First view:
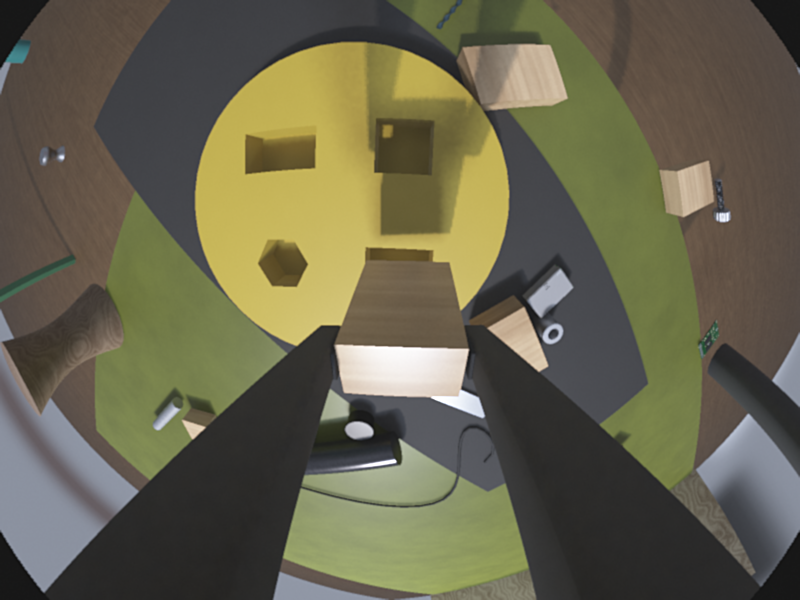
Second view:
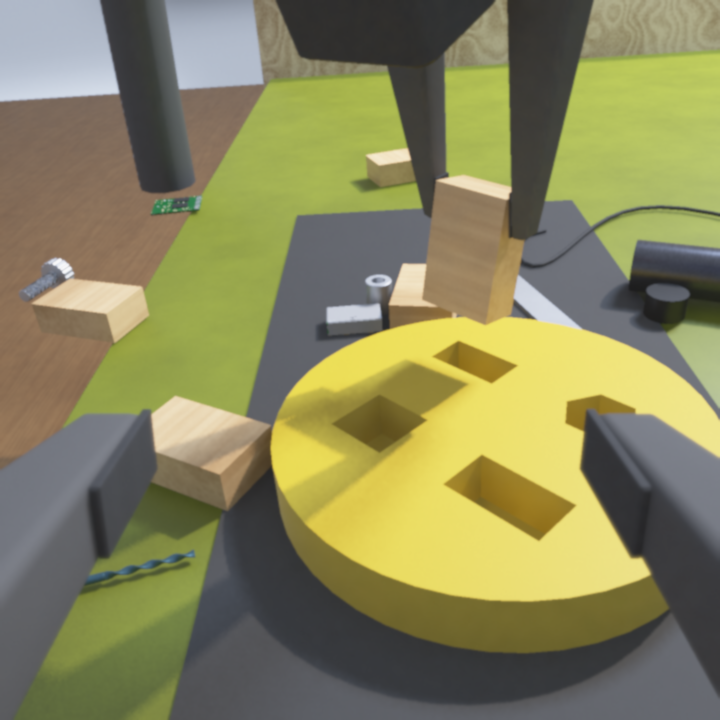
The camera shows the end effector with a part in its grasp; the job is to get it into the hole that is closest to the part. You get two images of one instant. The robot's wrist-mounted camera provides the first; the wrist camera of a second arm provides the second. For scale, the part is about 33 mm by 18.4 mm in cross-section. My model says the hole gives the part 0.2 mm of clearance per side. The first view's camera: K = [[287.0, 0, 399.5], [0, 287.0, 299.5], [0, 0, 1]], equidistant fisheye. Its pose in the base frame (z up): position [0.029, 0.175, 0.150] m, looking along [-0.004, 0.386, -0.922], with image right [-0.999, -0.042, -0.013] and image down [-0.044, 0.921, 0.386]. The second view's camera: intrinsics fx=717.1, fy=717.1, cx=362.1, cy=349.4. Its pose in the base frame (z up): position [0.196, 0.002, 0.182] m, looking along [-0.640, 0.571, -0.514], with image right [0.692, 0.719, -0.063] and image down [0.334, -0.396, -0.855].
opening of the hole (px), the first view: (398, 266)
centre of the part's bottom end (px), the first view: (407, 281)
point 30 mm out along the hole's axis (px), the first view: (397, 288)
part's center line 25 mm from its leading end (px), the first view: (405, 317)
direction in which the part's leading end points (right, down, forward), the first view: [0.06, -0.52, 0.85]
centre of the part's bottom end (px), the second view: (465, 307)
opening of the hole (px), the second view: (474, 361)
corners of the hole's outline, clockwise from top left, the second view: (431, 356), (458, 340), (518, 365), (491, 384)
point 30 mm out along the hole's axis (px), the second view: (475, 299)
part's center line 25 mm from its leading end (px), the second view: (474, 250)
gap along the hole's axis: 26 mm
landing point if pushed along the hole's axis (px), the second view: (465, 359)
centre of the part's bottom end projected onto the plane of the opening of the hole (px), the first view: (406, 264)

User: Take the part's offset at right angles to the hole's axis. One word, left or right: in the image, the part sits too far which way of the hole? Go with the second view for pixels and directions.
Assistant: left

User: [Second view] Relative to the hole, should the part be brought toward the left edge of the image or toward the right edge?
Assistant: It should be brought toward the right edge.

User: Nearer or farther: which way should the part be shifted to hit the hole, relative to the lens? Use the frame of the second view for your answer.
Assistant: Nearer

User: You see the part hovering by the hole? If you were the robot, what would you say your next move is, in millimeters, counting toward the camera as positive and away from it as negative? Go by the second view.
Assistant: +1 mm

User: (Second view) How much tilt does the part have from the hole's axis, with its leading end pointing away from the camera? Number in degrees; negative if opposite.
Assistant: -5.9

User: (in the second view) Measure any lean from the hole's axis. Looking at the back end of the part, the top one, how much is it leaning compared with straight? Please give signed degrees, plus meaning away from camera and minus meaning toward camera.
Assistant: +5.9°

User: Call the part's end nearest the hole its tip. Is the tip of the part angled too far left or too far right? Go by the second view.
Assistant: Too far left

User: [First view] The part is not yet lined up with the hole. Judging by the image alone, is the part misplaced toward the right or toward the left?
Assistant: Toward the right

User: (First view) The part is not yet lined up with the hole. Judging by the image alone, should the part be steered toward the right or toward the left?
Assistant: Toward the left
